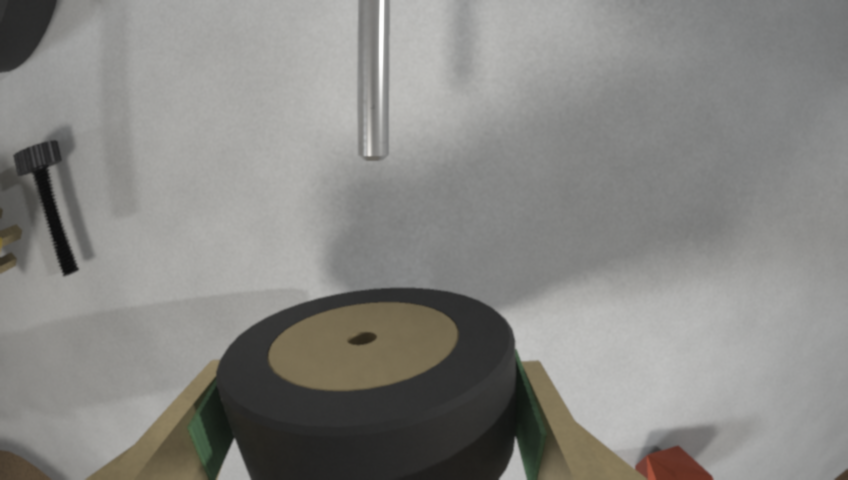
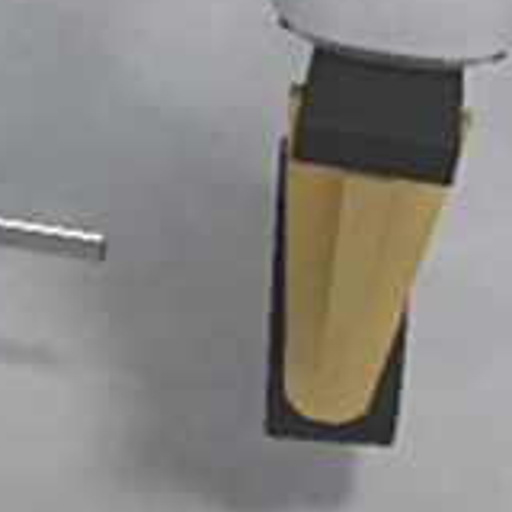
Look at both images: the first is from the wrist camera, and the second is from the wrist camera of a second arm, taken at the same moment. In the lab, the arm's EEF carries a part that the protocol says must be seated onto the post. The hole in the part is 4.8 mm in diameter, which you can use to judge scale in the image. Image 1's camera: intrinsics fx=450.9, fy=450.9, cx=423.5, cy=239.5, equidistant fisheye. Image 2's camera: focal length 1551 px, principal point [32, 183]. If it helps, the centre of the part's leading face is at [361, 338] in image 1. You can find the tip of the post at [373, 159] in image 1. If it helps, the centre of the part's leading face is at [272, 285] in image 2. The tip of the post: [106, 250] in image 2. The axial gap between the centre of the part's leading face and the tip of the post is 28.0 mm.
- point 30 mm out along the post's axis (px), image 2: [287, 280]
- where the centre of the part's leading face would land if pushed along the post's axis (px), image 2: [102, 257]

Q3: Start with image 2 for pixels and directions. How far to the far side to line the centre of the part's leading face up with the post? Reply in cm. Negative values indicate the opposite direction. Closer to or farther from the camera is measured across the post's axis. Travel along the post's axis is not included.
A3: 0.22

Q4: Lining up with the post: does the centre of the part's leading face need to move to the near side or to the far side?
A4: far side
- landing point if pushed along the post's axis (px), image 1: [355, 160]

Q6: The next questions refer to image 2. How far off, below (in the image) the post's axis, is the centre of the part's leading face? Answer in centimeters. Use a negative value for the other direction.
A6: 0.12

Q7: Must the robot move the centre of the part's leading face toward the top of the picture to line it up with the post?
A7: yes
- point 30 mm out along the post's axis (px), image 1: [377, 348]

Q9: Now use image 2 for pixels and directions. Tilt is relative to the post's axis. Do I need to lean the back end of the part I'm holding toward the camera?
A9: Yes.

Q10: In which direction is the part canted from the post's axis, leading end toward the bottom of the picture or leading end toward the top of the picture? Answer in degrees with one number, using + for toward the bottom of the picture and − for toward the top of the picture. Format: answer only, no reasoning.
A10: 6
